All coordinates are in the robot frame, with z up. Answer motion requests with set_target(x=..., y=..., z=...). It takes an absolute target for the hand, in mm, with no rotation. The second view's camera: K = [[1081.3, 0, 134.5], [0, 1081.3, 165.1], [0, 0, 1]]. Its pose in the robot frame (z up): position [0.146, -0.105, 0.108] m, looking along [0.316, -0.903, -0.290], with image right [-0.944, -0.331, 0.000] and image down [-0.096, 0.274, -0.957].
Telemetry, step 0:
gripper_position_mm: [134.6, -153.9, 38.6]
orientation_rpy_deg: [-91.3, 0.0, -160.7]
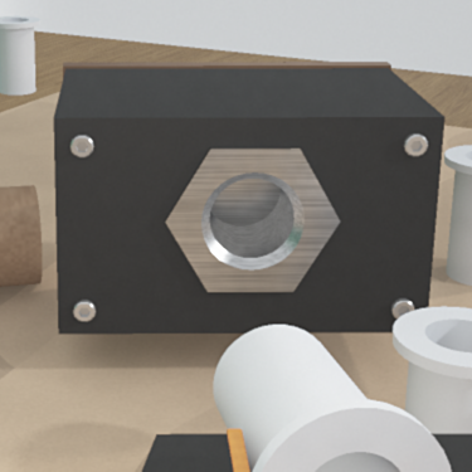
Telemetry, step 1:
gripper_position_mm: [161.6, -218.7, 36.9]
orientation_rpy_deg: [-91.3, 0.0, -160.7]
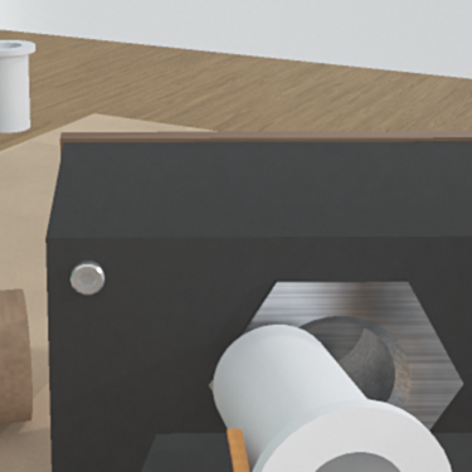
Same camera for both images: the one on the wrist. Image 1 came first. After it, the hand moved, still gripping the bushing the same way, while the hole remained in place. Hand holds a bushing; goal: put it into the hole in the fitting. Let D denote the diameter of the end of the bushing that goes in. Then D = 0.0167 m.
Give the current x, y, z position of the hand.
[161.6, -218.7, 36.9]
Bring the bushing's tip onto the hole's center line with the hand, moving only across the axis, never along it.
set_target(x=153.3, y=-221.7, z=35.8)
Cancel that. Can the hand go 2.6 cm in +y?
set_target(x=161.6, y=-192.7, z=36.9)
